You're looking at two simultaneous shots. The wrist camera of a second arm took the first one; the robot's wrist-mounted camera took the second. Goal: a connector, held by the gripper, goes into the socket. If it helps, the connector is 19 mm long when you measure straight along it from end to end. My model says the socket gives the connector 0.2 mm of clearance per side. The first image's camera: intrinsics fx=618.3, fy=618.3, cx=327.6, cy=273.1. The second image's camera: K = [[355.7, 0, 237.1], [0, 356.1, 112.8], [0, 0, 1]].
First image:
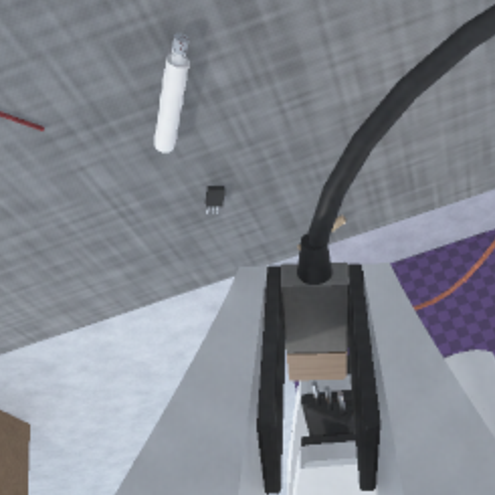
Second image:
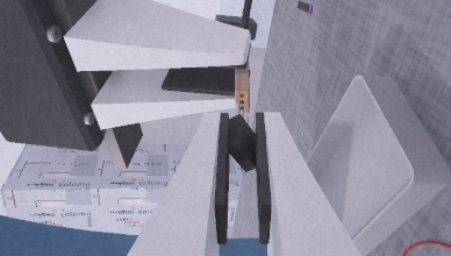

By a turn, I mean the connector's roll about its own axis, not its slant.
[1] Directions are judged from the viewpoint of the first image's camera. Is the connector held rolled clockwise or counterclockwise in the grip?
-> clockwise
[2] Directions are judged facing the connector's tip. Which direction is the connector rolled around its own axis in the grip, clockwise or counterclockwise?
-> clockwise
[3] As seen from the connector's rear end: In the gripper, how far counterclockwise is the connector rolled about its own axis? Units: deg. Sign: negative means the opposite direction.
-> 30
